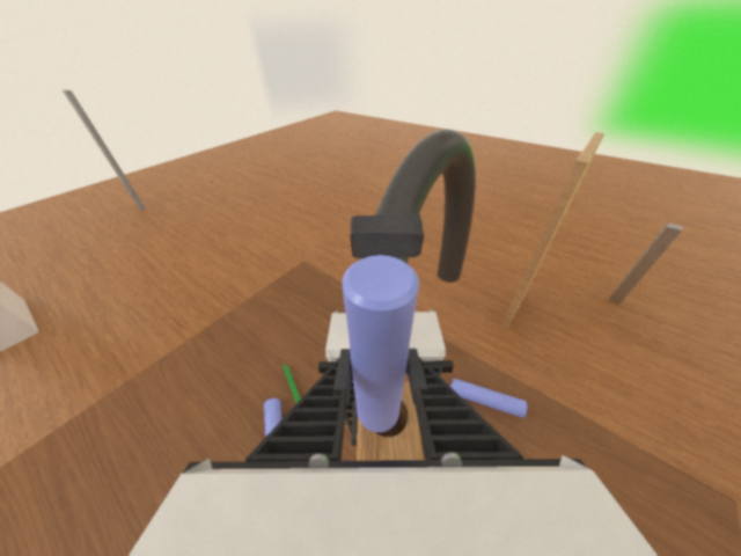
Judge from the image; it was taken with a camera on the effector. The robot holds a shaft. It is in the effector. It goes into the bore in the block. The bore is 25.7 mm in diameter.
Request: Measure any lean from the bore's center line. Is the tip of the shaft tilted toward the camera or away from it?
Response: toward
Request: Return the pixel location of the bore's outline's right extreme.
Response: (408, 415)
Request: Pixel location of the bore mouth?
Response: (387, 414)
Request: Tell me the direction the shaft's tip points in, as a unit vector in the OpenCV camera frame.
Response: [0.01, 0.71, 0.70]
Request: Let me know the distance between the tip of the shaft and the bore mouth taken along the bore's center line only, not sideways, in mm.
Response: 5 mm
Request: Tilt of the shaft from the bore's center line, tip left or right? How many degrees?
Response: Left, 1°
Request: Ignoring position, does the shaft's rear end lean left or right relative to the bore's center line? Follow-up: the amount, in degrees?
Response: Right, 1°
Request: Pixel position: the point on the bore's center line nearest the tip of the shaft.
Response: (387, 411)
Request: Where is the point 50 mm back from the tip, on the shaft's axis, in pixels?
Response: (378, 371)
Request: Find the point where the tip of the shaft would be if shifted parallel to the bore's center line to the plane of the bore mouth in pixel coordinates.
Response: (378, 413)
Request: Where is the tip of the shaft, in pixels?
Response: (378, 410)
